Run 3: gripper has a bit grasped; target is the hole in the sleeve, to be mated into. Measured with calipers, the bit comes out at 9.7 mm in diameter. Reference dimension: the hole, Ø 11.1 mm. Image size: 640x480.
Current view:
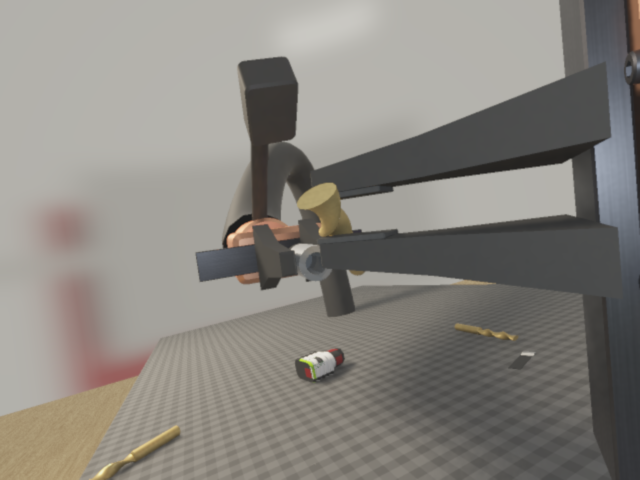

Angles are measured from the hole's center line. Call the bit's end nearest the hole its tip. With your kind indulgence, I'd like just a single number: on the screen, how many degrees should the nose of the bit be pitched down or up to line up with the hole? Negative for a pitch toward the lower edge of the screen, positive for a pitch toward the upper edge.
+7.0°

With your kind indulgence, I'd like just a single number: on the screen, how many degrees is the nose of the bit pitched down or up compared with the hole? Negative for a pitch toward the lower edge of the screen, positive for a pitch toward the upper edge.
-7.0°

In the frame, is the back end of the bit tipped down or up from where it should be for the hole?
up

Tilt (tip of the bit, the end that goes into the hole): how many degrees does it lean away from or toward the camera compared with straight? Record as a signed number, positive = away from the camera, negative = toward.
32.9°

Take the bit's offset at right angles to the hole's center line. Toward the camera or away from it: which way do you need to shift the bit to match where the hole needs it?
Toward

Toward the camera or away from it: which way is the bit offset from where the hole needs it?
Away
